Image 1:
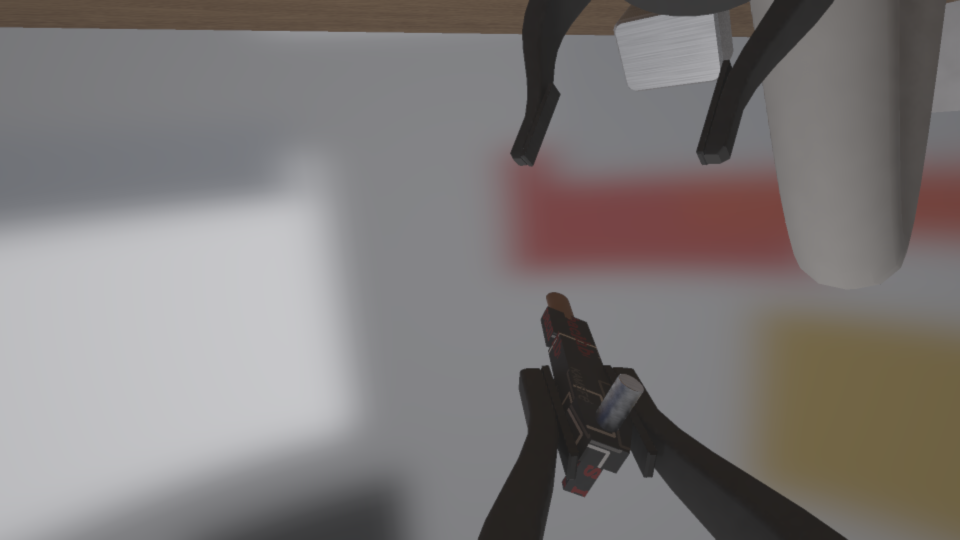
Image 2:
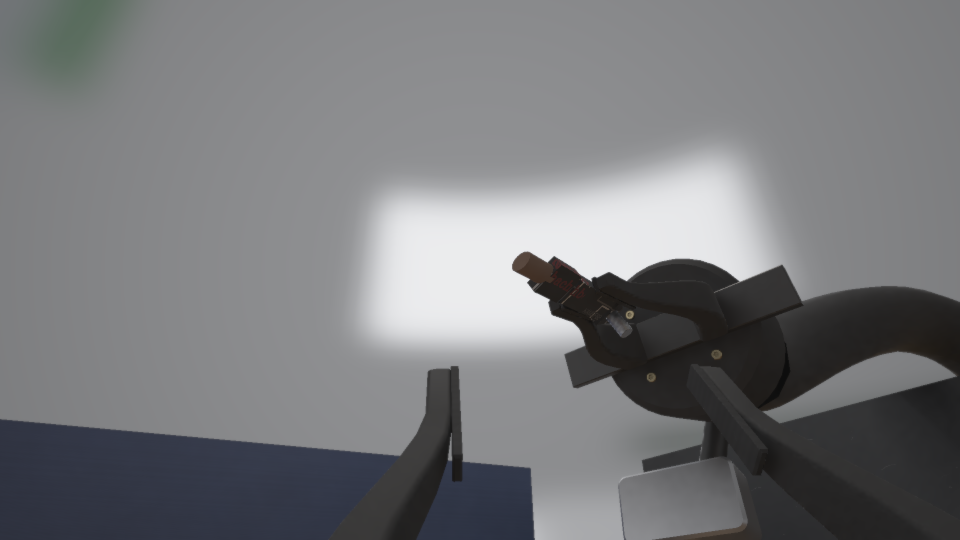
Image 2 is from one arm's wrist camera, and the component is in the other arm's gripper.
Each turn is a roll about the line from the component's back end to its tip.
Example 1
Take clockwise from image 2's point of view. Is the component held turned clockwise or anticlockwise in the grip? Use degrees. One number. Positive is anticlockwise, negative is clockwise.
21
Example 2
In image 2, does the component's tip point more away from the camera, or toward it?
Toward
